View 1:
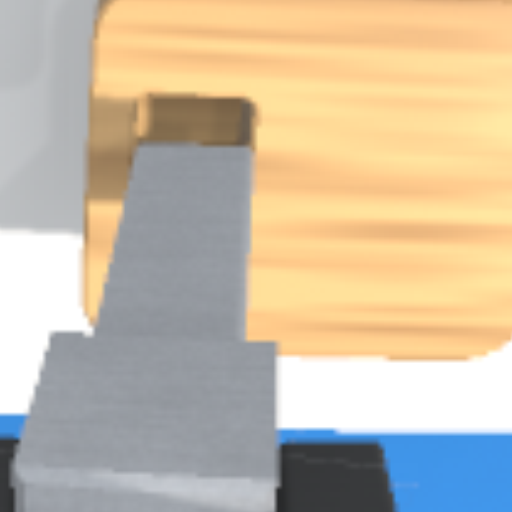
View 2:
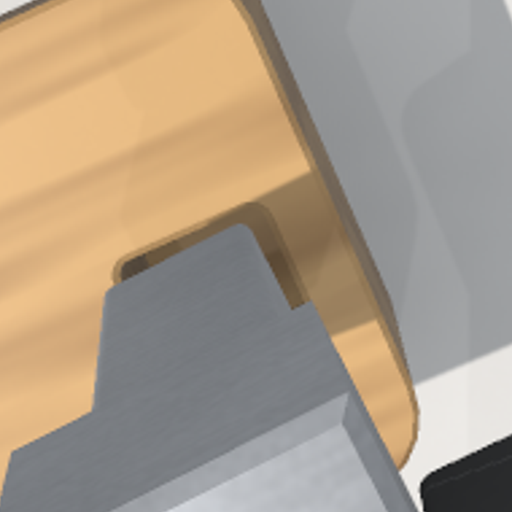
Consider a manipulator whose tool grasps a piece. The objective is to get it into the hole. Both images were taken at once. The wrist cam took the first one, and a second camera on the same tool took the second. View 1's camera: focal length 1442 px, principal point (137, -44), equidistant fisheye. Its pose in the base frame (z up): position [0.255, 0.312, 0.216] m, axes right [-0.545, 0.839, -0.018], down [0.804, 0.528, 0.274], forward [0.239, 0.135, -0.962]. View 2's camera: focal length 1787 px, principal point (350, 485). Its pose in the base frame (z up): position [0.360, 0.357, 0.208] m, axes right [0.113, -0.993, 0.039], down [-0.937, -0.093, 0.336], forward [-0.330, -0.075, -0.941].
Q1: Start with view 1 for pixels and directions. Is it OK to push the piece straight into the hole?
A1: Not yet. Tilt the piece's tail end 4° right, pivoting on its leading end. Twist it 3° clockwise, as seen from its tail end. Move the piece 1.2 mm towards the camera. Then push it straight in.

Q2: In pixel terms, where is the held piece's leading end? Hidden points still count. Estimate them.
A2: (193, 195)

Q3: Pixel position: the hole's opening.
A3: (192, 150)

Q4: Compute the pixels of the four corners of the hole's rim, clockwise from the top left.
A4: (138, 94), (254, 101), (244, 204), (132, 198)

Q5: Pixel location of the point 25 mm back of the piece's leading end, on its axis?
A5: (181, 289)

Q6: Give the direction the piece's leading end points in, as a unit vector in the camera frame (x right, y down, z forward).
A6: [0.09, -0.27, 0.96]

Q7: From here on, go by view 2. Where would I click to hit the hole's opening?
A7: (219, 307)

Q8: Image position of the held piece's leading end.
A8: (209, 326)

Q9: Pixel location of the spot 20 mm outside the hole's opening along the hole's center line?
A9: (213, 363)

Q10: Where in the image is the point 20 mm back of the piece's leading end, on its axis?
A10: (218, 383)

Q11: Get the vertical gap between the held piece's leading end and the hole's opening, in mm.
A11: 11.3

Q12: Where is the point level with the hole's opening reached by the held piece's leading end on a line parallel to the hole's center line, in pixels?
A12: (213, 296)

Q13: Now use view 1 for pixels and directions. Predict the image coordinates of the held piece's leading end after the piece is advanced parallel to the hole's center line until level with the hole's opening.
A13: (192, 159)
